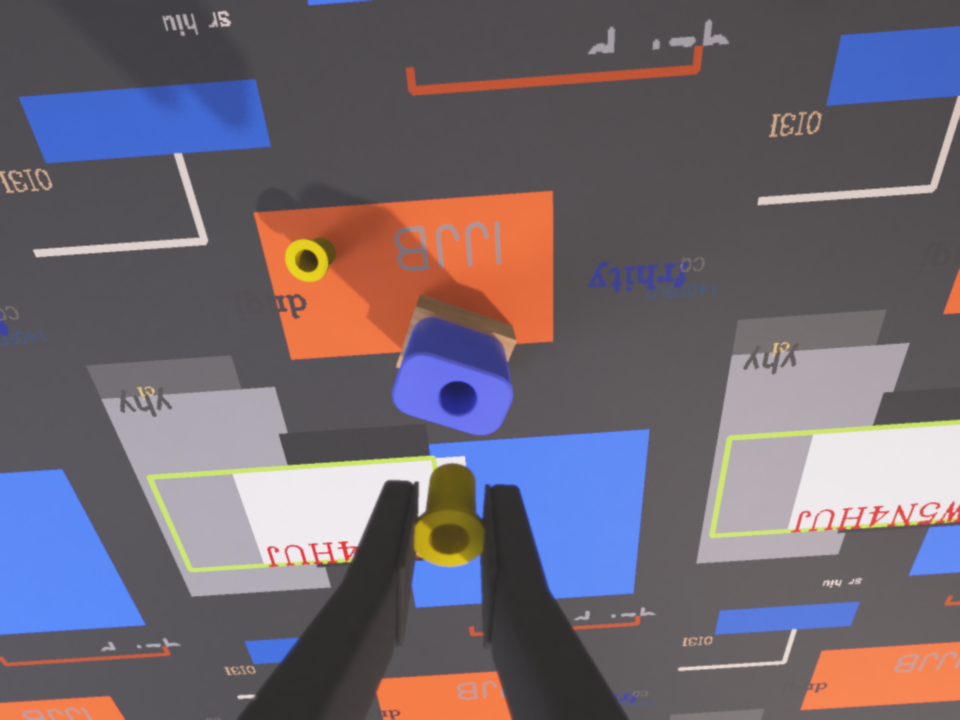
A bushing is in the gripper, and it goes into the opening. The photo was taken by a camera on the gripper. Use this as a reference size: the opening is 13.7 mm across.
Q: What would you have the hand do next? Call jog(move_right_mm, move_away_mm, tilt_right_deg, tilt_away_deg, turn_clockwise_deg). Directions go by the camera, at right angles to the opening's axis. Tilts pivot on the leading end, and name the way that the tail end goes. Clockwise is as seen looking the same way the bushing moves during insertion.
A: jog(0.2, 0.0, 0, 0, 0)

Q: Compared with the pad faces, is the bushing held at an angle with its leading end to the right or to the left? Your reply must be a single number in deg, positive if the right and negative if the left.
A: 0
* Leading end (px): [452, 481]
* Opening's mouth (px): [457, 398]
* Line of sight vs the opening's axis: 28°
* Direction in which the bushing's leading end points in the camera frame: [-0.02, -0.40, 0.92]
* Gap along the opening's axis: 45 mm
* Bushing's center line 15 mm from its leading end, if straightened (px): [450, 524]
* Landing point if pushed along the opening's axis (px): [457, 398]
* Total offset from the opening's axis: 0 mm
